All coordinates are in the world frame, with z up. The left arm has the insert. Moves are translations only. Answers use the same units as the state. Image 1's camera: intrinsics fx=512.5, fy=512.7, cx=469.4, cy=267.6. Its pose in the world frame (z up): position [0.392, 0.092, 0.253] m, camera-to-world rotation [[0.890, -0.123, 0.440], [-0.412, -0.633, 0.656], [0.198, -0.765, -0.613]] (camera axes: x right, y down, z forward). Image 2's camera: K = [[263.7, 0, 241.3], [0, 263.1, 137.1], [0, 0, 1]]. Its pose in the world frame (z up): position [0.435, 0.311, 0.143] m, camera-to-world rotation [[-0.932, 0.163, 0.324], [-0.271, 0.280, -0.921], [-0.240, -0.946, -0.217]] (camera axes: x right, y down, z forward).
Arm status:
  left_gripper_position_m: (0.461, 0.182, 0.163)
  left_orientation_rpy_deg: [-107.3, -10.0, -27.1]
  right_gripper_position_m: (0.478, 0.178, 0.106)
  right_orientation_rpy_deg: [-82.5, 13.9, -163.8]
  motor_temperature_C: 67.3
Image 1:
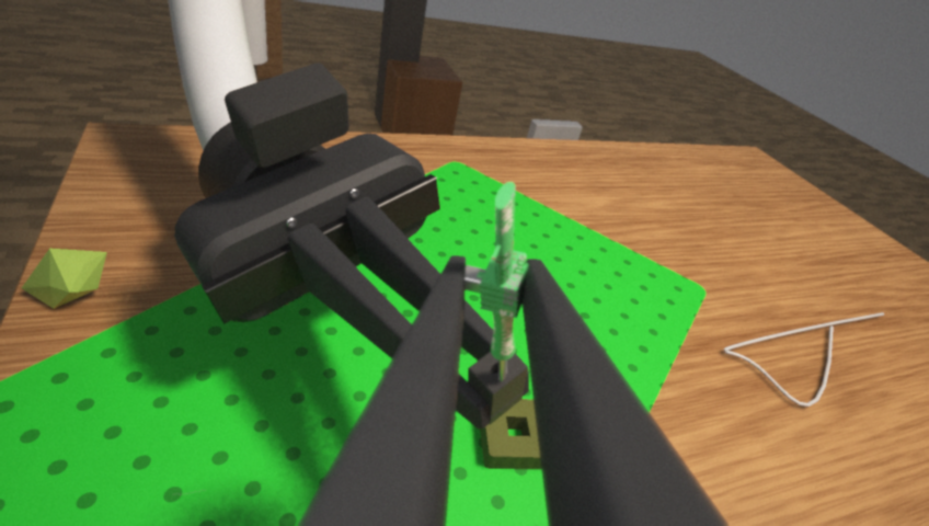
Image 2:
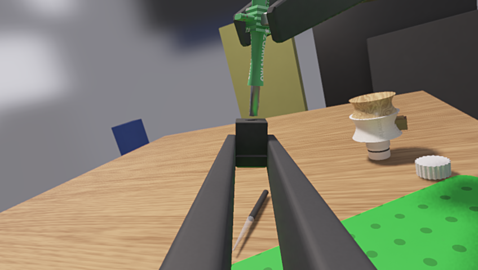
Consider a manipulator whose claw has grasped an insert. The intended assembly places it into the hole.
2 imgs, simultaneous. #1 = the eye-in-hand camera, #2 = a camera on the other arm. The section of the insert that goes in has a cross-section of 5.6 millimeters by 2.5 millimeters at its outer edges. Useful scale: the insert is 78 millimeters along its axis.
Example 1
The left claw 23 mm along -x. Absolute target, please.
(0.438, 0.182, 0.163)
